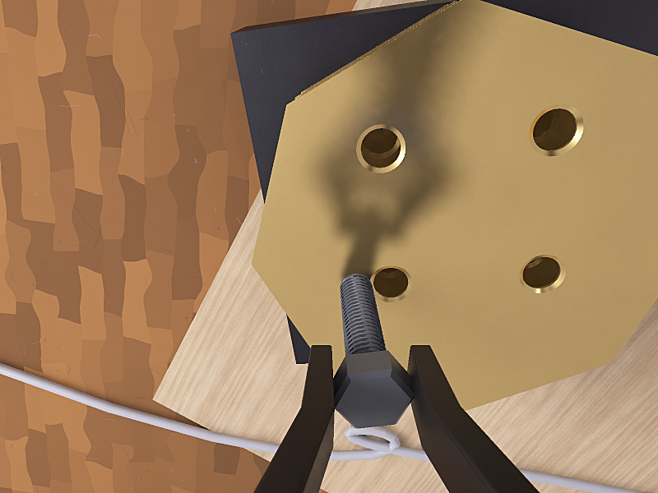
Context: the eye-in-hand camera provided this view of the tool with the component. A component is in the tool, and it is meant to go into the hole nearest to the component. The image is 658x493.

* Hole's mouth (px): (390, 284)
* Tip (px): (355, 287)
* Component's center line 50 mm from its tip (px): (371, 387)
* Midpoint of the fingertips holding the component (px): (369, 365)
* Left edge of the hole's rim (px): (373, 284)
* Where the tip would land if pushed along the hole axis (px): (356, 283)
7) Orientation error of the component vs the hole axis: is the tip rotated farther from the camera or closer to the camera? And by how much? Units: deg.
Closer, 1 degree
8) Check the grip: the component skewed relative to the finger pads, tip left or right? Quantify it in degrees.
0 degrees
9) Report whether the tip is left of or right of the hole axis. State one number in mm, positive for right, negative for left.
-13
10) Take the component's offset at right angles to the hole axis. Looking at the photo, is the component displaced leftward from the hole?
Yes
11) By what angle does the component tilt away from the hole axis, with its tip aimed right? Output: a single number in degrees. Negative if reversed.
-6
